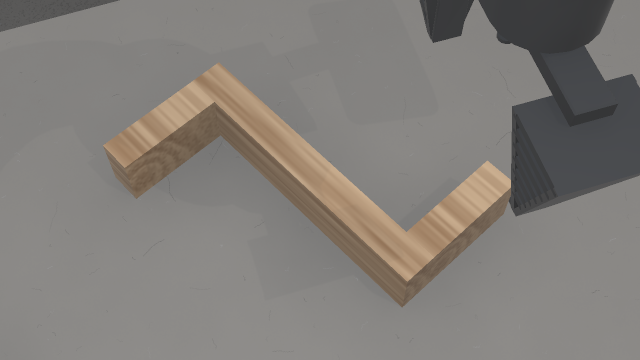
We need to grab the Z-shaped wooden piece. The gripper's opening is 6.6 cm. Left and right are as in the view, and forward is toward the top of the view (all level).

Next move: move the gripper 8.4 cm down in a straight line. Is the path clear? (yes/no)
yes
